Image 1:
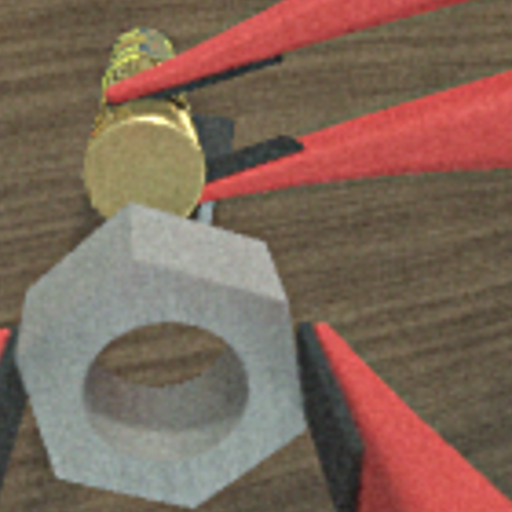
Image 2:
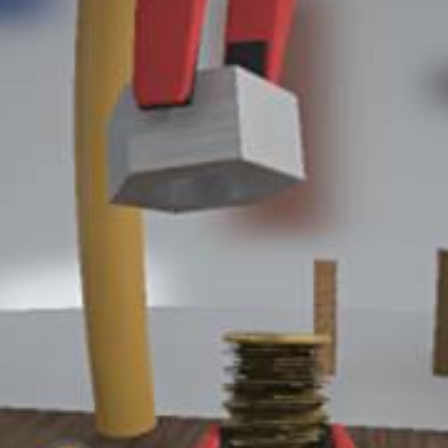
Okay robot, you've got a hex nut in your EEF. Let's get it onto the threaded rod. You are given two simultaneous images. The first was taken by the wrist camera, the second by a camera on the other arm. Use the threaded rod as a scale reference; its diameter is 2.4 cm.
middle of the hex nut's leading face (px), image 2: x=204, y=190
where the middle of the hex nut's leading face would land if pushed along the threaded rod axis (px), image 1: x=155, y=258
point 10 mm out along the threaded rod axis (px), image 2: x=277, y=287
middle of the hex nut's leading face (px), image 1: x=158, y=325
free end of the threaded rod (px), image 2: x=276, y=334
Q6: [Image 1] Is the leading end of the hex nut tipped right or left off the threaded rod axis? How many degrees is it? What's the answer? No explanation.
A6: left, 1.6 degrees
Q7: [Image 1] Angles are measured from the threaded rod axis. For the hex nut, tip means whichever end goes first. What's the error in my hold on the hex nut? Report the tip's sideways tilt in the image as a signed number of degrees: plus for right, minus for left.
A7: -1.6°
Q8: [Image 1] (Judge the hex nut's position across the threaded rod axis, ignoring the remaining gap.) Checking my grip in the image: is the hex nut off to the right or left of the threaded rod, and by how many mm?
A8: Right, 1.5 mm
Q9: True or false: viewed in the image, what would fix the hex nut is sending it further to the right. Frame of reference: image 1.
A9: False
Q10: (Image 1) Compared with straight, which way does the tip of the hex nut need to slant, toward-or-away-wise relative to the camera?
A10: Away from the camera
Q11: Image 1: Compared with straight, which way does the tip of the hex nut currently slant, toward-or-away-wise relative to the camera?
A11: Toward the camera
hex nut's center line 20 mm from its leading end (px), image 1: x=165, y=394
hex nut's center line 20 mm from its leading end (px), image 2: x=198, y=109
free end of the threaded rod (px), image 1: x=144, y=176
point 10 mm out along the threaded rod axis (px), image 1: x=144, y=190
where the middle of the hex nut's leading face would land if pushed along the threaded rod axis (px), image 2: x=200, y=333
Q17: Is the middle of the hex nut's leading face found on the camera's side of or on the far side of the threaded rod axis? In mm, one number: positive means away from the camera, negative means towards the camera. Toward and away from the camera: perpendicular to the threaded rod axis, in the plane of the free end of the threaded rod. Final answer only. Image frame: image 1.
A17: 16.7
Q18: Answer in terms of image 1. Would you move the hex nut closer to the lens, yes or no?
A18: Yes
